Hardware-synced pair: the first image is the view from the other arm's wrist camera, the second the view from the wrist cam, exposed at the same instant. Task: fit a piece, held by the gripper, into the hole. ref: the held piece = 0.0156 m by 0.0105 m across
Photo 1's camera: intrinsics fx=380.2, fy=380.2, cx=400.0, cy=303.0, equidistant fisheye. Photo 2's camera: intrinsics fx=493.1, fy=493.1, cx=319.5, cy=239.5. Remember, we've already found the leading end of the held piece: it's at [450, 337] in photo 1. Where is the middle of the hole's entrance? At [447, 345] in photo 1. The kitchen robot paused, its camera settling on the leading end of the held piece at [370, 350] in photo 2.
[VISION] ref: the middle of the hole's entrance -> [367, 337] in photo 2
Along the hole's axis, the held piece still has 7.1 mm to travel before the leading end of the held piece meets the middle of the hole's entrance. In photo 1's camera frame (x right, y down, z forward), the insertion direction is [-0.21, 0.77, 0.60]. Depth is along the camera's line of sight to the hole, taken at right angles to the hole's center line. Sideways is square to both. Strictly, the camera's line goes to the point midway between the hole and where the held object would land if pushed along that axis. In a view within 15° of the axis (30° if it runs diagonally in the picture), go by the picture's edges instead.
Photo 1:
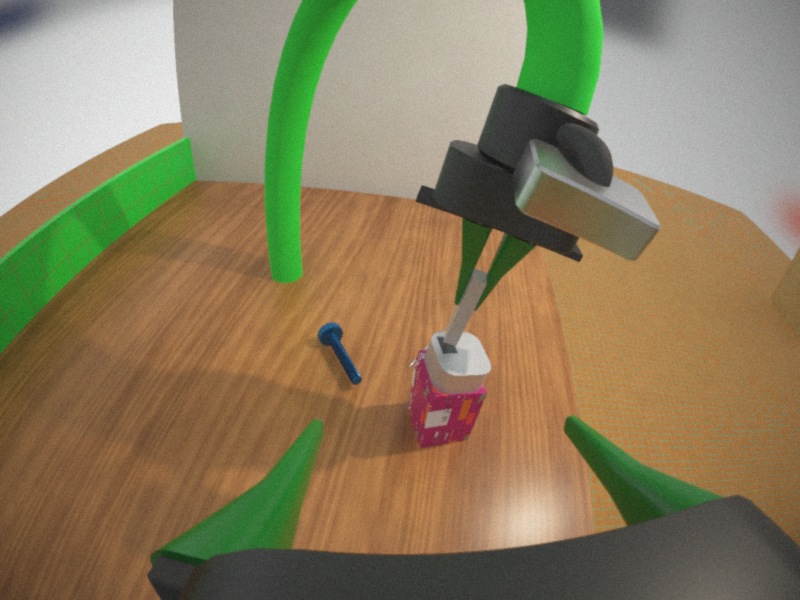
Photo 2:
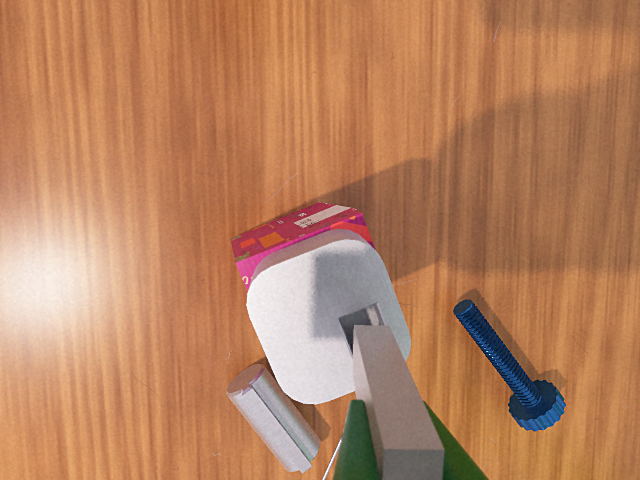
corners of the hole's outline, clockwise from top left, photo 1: [437, 337], [451, 337], [458, 352], [443, 353]
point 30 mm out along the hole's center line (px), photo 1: [459, 316]
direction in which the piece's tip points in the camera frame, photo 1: [-0.26, 0.77, 0.59]
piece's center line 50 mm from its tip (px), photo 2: [401, 452]
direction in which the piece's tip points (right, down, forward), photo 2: [-0.02, -0.18, 0.98]
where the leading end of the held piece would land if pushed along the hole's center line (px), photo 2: [366, 341]
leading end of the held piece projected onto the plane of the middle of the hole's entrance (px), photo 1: [447, 344]
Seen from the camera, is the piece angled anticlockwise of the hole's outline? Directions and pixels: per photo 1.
No
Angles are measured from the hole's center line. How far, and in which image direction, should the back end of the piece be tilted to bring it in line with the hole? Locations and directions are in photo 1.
2.6° to the left
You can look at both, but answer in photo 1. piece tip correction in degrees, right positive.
2.6
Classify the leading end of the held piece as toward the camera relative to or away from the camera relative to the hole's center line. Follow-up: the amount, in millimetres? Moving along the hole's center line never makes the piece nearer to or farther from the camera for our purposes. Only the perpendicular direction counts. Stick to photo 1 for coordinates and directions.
away, 1.3 mm
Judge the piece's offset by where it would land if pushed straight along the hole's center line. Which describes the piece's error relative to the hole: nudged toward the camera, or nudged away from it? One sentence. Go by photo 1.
It's nudged away from the camera.
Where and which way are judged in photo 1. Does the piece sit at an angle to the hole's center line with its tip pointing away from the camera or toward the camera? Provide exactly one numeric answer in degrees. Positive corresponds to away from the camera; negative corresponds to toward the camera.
-1.6
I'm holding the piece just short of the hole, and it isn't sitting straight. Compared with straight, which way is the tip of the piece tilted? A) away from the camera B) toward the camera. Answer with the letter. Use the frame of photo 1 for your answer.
B
